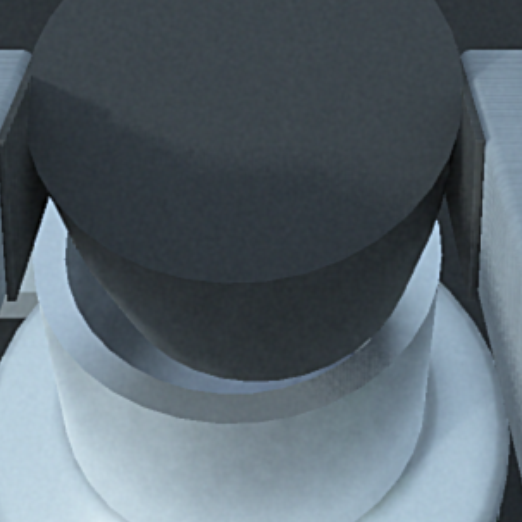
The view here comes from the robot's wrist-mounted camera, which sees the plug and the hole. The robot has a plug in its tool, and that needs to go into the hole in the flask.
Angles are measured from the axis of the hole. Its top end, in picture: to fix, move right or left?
right
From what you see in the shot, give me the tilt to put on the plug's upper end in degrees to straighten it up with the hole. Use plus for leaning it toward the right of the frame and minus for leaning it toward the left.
3°
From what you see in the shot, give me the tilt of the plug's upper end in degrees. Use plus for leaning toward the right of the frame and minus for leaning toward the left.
-3°
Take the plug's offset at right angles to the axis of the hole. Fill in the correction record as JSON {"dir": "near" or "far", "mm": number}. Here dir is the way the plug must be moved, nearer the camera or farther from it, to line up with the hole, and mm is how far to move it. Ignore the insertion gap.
{"dir": "far", "mm": 4}
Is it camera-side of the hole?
Yes.
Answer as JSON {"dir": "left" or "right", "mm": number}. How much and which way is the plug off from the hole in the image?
{"dir": "right", "mm": 2}
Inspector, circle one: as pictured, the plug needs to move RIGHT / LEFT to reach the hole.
Left
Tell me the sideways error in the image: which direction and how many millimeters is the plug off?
Right, 2 mm
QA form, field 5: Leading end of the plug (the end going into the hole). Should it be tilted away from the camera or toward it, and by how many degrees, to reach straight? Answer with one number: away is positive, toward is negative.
-7°
